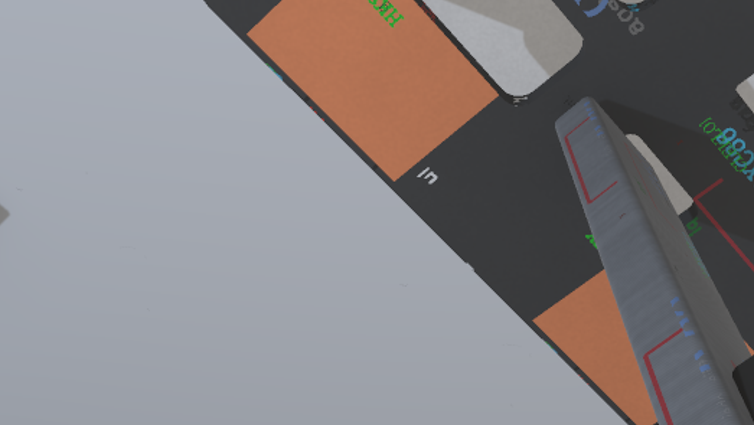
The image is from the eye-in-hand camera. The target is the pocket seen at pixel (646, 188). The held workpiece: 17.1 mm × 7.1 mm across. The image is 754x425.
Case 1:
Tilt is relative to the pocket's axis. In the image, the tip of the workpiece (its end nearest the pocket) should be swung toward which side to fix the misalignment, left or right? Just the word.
right
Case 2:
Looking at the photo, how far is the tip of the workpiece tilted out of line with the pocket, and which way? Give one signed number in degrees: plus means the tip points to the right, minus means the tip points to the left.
-4°
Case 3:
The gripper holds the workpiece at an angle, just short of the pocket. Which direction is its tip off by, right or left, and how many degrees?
Left, 4 degrees
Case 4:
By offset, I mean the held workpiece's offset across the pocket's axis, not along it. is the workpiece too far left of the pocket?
yes
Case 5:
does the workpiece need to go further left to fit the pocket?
no
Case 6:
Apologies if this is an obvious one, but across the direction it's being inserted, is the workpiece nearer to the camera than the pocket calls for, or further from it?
nearer
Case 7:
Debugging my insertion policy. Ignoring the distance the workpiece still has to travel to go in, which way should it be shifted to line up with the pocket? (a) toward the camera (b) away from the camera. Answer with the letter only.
b
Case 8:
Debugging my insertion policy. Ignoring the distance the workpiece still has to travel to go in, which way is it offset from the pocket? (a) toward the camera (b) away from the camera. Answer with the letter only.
a
